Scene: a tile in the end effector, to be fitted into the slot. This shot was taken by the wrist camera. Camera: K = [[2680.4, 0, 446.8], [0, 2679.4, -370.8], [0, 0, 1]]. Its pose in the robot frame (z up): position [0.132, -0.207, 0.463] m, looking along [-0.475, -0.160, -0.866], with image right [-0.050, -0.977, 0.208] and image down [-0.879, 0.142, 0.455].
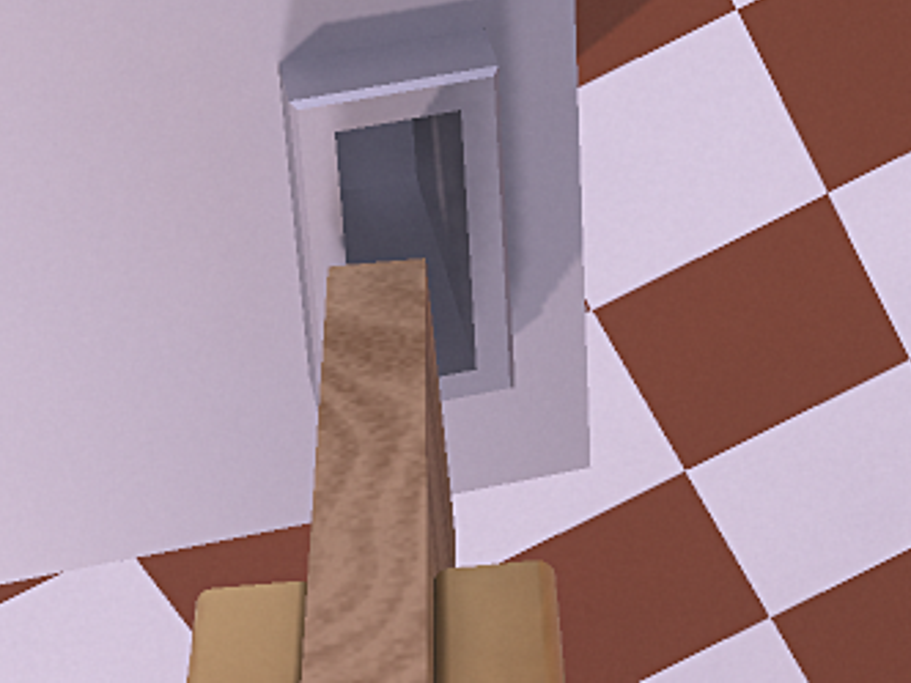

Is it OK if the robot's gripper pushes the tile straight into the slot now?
Not yet. Swing the tile's tail end 8.8° right and 13.2° away from the camera, pivoting on its tip. Shift the tile 3.3 mm right and 7.3 mm toward the camera. Then slide it straight in.
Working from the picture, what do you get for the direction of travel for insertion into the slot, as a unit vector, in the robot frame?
[0.00, 0.00, -1.00]
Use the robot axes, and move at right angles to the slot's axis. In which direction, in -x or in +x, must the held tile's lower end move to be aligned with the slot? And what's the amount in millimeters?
+x, 7.8 mm
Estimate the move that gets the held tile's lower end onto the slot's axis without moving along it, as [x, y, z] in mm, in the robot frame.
[7.8, -2.2, 0.0]
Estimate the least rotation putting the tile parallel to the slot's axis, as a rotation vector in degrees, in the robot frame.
[11, -12, 0]
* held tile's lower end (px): [392, 397]
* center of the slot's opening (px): [408, 254]
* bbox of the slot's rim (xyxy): [334, 110, 476, 392]
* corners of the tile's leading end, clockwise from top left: [327, 265], [425, 256], [454, 526], [360, 534]
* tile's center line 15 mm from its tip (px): [389, 548]
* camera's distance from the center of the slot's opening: 16.8 cm
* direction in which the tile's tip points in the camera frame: [-0.01, -0.29, 0.96]
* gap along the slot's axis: 3.6 mm
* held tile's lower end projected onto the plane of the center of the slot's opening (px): [381, 356]
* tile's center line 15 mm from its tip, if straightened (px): [443, 585]
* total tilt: 15.8°
